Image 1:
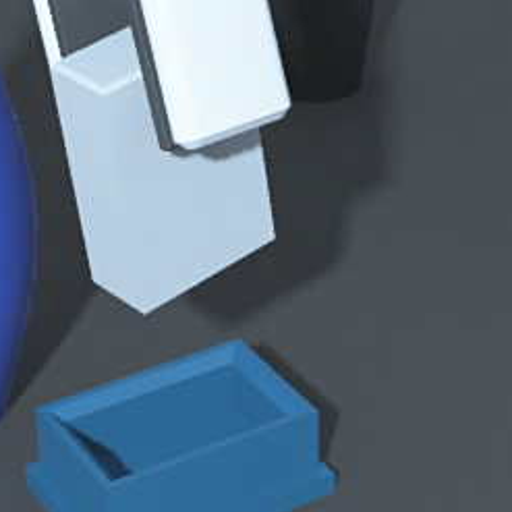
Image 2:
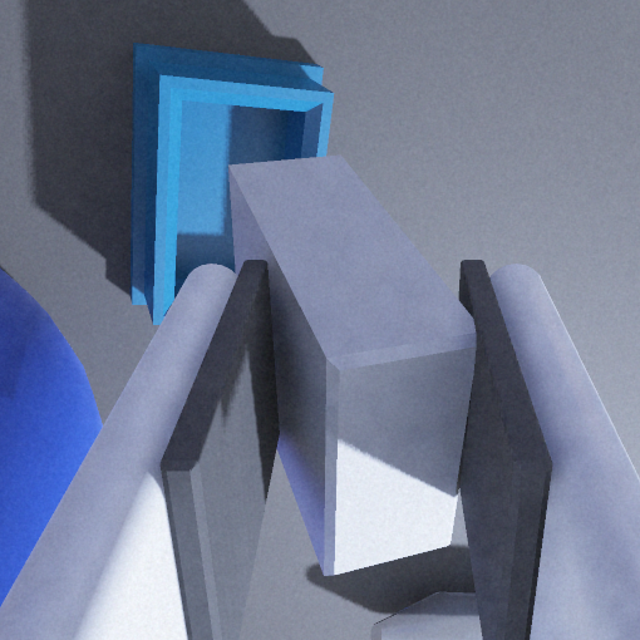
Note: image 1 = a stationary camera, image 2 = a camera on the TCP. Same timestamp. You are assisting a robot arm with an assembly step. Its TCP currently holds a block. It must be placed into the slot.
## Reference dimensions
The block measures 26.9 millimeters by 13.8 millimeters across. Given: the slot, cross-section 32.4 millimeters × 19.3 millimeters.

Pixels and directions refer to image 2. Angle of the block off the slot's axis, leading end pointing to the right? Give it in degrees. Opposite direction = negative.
+1.1

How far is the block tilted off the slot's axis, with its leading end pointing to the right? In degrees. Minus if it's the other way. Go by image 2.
+1.1

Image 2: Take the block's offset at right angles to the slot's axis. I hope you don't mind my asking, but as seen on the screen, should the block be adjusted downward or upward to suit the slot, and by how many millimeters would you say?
Downward, 3.0 mm

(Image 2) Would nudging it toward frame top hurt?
Yes

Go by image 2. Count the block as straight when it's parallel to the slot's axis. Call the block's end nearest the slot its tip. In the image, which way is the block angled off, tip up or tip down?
Tip up

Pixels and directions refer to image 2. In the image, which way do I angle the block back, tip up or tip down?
Tip down

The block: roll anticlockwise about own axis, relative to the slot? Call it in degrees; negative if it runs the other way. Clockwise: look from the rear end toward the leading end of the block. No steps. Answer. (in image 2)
+9.1

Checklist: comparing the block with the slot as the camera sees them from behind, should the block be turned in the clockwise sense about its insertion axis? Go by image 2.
Yes

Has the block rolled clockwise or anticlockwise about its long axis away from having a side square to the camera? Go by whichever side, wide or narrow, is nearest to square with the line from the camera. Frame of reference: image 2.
clockwise

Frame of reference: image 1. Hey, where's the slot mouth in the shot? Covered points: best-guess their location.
[176, 409]

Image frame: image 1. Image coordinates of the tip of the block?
[185, 263]

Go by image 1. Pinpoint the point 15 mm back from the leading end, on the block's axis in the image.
[171, 186]

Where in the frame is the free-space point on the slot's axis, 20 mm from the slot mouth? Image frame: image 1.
[171, 308]

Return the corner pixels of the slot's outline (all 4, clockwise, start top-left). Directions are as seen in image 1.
[63, 412], [231, 353], [288, 407], [116, 471]

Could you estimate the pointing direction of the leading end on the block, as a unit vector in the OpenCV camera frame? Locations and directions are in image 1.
[0.11, 0.85, 0.51]

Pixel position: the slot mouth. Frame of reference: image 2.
[240, 212]

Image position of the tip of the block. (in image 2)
[286, 256]

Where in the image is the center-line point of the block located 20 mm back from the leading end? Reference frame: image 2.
[331, 340]

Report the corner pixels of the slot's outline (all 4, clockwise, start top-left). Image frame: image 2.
[184, 103], [309, 114], [288, 304], [175, 304]

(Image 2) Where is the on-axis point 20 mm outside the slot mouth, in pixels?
[271, 257]

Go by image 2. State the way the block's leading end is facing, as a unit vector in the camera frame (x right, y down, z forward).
[-0.34, -0.57, 0.75]

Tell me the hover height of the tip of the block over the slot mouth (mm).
27.5

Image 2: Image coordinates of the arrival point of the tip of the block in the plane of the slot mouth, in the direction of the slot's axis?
[240, 194]

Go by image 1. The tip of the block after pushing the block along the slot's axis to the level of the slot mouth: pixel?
[191, 403]
